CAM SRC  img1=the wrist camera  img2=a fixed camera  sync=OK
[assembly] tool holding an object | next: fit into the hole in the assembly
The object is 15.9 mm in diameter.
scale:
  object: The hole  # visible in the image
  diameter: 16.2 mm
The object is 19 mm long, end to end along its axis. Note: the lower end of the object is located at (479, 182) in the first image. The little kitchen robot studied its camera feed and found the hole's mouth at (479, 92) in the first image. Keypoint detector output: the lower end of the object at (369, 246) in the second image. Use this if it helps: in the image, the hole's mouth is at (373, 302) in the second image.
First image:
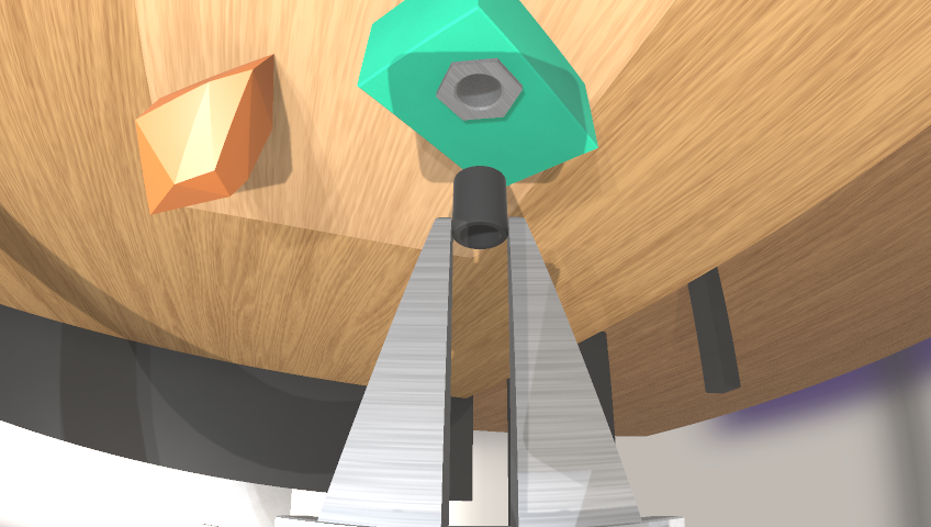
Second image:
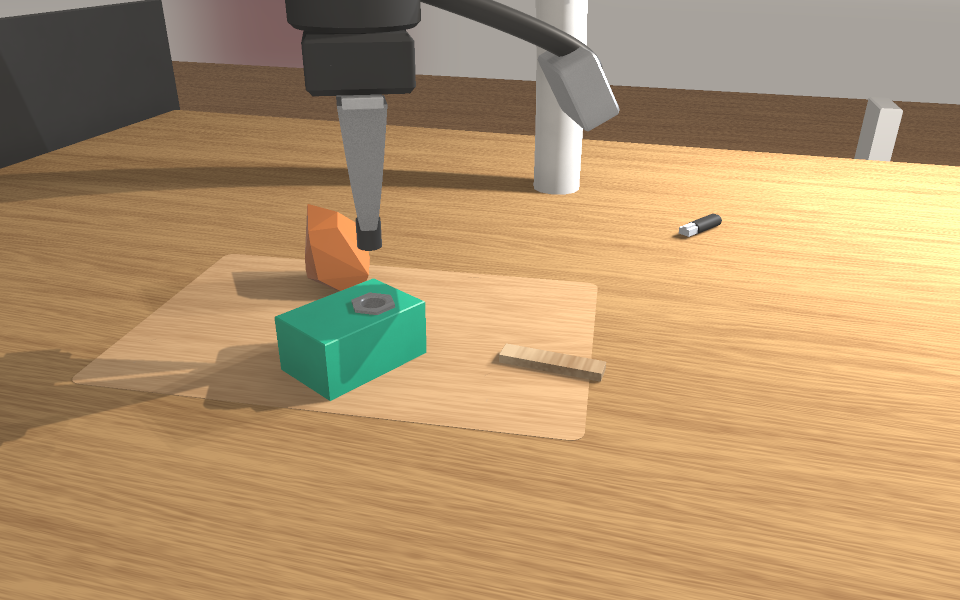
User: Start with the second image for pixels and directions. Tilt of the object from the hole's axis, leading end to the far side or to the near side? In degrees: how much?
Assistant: 0°
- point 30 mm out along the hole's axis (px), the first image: (479, 156)
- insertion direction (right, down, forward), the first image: [0.01, -0.88, 0.48]
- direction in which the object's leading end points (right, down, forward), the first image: [0.01, -0.88, 0.48]
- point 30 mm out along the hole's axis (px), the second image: (370, 260)
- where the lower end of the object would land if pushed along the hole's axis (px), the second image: (373, 302)
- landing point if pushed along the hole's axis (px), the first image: (479, 92)
